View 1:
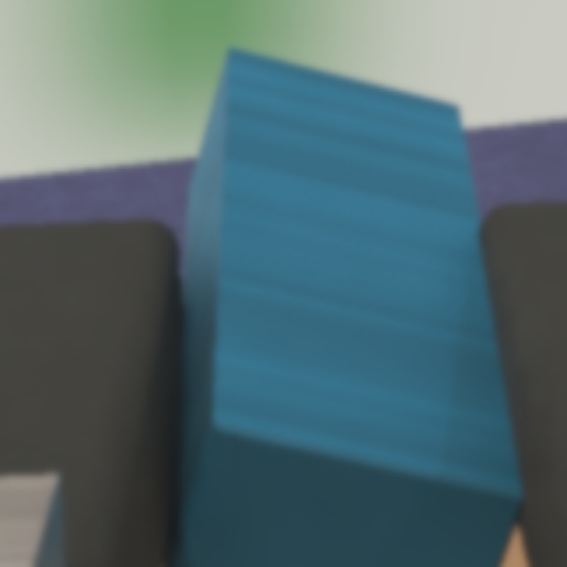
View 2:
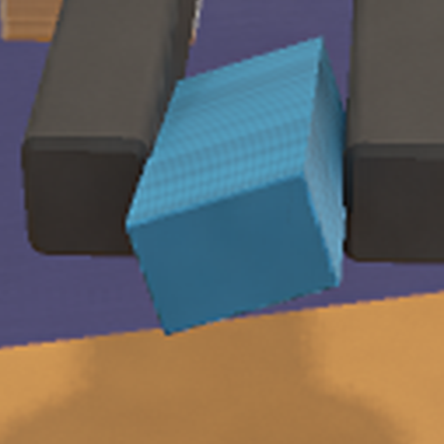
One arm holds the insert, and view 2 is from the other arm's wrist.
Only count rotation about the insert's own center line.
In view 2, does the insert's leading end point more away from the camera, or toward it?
toward

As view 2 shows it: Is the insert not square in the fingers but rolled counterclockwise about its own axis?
yes

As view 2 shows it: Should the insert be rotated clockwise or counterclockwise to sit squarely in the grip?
clockwise

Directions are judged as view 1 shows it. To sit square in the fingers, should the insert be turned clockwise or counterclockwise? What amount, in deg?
counterclockwise, 18°
